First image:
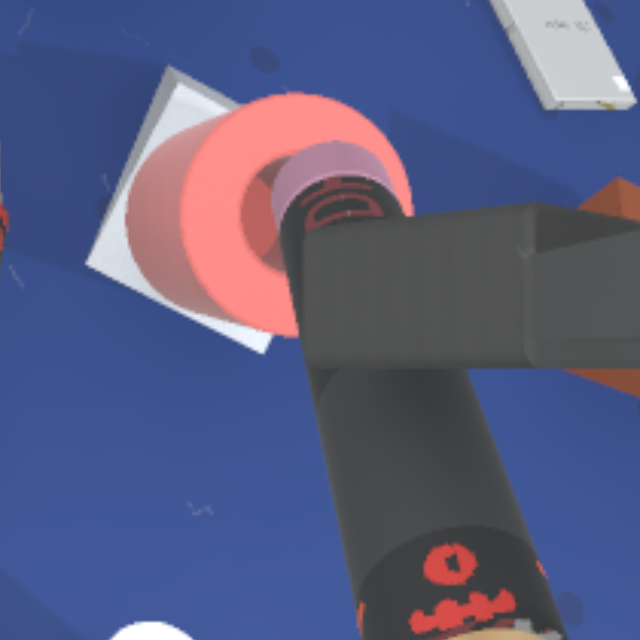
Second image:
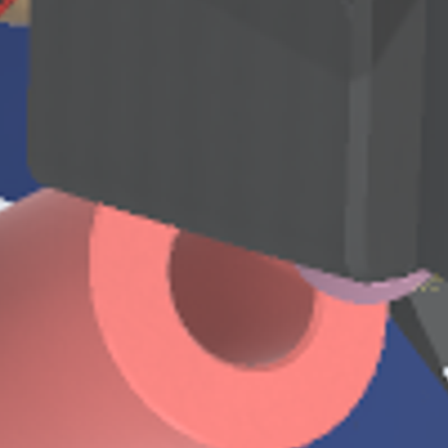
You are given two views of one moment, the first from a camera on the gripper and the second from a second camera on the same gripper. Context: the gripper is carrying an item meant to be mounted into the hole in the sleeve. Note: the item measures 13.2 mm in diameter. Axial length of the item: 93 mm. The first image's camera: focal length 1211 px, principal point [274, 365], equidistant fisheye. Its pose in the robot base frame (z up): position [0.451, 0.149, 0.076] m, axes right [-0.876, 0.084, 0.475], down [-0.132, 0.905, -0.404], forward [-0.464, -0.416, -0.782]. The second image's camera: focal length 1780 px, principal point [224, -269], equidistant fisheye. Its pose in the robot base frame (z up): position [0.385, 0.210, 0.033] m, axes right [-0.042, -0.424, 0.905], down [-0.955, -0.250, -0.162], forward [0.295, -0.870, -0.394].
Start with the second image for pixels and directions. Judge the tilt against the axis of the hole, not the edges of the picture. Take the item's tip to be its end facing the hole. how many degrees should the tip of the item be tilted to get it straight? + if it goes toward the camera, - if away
+28°
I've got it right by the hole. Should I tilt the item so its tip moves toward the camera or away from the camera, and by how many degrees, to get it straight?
Tip toward the camera, 28°
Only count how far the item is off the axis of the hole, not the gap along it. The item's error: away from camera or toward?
Away from the camera.
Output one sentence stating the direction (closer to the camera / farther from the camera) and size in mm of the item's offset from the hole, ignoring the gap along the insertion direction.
The item is 2 mm farther from the camera.
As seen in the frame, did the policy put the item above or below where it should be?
Above
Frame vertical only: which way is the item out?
Toward the top
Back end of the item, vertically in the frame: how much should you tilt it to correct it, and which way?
11°, down
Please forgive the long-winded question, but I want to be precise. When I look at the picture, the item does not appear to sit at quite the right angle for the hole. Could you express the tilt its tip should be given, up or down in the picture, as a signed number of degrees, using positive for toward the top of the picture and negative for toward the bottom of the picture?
+11°
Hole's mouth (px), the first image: [300, 214]
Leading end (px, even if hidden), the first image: [330, 191]
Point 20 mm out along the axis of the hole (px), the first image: [358, 211]
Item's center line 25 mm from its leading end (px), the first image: [367, 314]
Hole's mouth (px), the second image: [247, 280]
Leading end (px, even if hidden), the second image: [364, 225]
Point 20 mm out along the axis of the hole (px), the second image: [393, 225]
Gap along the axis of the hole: 1.4 cm
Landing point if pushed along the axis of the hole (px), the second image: [265, 263]
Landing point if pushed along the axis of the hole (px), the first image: [292, 195]
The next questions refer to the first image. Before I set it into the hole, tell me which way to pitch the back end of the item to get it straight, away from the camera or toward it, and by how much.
Away from the camera by 13°
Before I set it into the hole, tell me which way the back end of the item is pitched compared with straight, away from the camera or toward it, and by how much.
Toward the camera by 13°
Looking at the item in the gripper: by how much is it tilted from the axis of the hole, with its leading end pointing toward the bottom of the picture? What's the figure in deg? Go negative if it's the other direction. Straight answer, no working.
-28
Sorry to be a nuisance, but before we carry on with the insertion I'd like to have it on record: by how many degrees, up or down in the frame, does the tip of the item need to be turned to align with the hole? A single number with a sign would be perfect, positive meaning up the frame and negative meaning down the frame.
-28°
